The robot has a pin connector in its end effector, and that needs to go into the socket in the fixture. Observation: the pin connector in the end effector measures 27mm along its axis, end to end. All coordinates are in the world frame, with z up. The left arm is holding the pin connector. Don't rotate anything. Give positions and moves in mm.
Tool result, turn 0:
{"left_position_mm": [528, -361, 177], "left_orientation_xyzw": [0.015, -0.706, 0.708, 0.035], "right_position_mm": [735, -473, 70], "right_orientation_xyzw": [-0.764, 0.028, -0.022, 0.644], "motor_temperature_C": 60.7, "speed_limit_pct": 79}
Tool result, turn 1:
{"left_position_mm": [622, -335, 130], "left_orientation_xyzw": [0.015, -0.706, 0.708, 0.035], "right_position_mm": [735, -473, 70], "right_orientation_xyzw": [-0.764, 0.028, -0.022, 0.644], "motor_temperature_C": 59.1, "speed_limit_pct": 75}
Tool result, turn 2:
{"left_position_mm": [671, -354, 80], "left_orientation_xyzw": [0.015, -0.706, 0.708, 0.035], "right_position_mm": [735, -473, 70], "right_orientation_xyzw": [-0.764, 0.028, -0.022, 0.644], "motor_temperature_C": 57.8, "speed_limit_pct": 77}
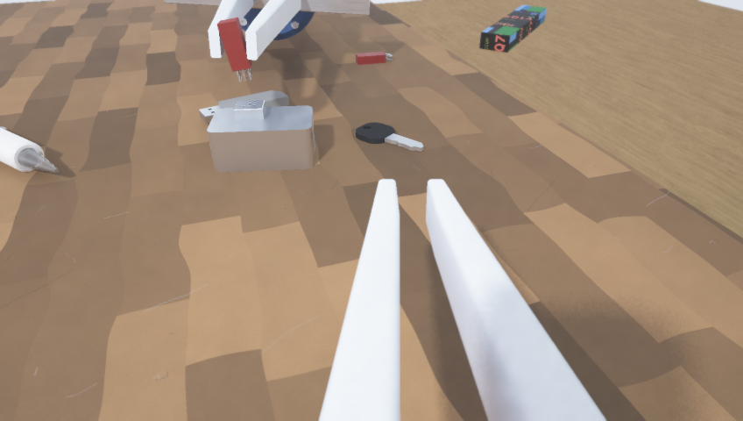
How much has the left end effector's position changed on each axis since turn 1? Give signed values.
[49, -19, -50]

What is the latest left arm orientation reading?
[0.015, -0.706, 0.708, 0.035]

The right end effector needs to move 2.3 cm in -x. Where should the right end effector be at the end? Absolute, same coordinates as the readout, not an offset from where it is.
[712, -473, 70]
